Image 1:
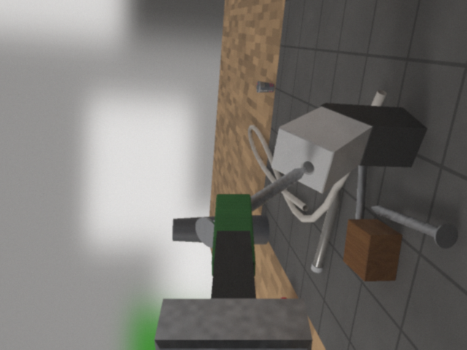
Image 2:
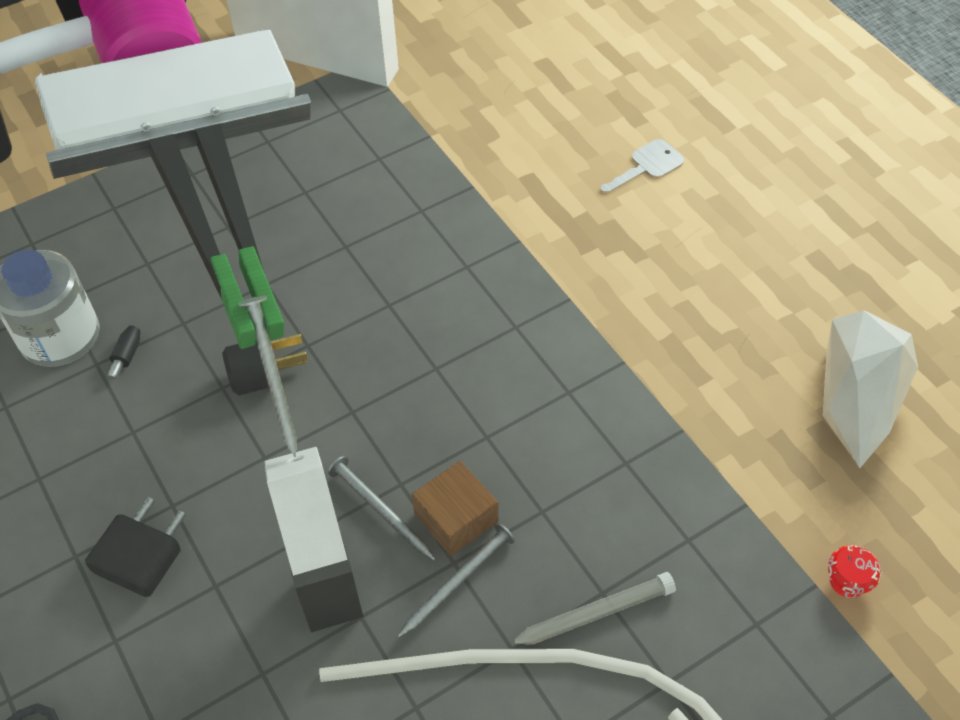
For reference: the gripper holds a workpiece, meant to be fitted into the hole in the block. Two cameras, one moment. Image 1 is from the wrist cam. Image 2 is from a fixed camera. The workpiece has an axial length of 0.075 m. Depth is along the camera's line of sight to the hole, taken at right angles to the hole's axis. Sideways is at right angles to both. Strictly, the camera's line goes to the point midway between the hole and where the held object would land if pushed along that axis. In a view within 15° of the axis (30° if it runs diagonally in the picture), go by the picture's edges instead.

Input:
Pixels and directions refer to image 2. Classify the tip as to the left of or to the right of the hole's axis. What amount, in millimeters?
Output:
Left, 0.1 mm
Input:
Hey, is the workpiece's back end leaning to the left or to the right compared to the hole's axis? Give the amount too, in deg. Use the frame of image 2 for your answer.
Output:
0°
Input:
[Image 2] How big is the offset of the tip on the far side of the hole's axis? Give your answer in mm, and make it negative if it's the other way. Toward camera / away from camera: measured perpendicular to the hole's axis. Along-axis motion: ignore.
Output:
-0.2
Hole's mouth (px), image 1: (307, 167)
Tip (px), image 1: (306, 168)
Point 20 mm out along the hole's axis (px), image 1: (286, 181)
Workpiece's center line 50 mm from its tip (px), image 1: (247, 207)
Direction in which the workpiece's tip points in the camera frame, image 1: [0.63, -0.35, 0.69]
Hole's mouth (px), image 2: (295, 459)
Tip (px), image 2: (295, 456)
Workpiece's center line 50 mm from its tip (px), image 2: (266, 353)
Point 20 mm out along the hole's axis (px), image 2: (284, 418)
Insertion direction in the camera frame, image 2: [0.22, 0.95, 0.24]
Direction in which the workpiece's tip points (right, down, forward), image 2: [0.22, 0.95, 0.24]
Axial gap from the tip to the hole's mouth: 1.1 mm
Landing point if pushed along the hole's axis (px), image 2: (295, 459)
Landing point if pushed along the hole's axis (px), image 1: (307, 167)
